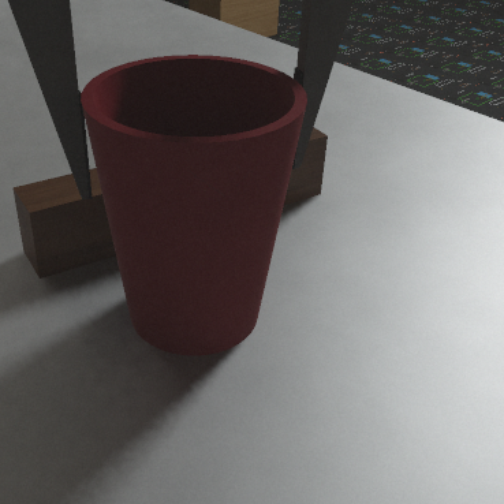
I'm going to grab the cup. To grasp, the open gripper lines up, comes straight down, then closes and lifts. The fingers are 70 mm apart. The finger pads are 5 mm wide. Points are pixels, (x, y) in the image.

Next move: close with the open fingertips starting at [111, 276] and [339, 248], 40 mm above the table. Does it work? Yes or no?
No
